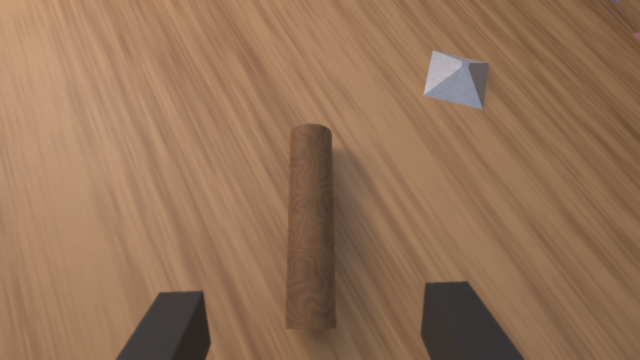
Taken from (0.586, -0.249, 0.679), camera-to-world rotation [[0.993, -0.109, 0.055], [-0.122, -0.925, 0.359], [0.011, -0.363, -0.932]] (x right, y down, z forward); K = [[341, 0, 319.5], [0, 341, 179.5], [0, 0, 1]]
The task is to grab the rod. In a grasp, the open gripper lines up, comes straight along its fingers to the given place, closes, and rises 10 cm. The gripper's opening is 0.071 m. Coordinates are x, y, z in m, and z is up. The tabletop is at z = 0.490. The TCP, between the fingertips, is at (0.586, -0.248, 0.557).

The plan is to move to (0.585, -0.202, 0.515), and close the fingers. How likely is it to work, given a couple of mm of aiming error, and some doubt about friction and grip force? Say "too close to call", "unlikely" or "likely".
too close to call
